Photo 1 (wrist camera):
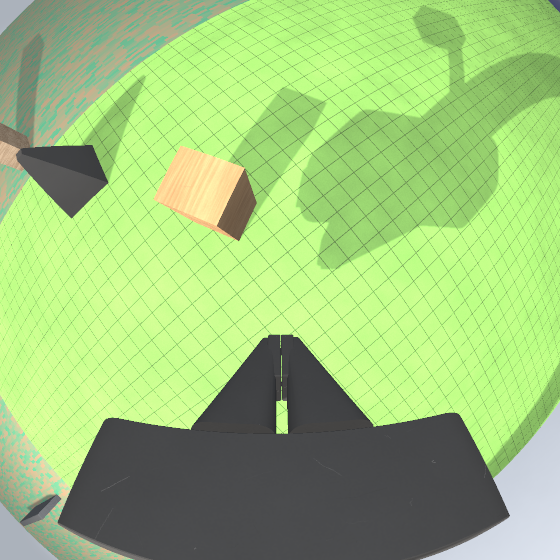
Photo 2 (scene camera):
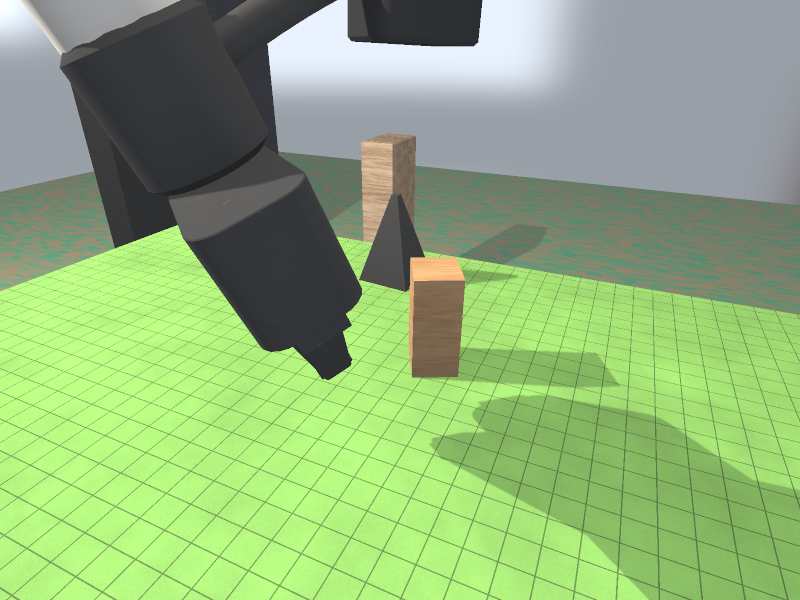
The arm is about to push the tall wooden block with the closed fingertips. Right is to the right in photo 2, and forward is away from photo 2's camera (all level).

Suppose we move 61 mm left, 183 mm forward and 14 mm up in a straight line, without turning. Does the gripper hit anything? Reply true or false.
false
